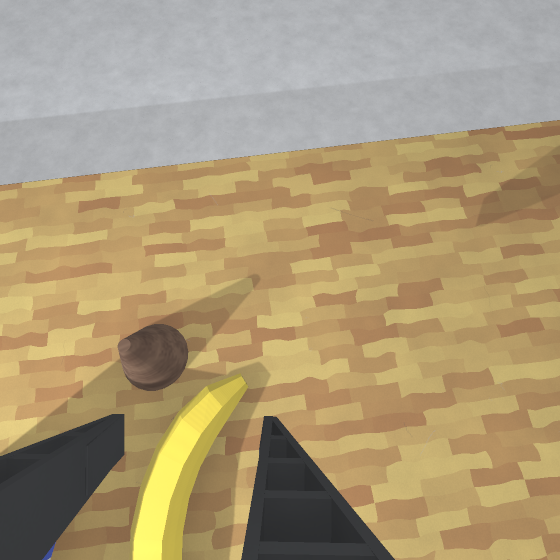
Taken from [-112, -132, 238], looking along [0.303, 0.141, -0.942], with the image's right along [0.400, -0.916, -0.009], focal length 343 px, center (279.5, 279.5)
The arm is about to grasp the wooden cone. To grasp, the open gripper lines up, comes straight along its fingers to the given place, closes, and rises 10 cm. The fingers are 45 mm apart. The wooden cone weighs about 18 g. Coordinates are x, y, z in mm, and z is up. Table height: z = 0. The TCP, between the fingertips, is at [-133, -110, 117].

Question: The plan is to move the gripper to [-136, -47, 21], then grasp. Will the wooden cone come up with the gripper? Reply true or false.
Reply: false

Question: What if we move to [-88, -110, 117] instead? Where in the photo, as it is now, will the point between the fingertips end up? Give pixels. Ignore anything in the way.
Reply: [253, 310]

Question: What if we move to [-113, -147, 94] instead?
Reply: [317, 417]
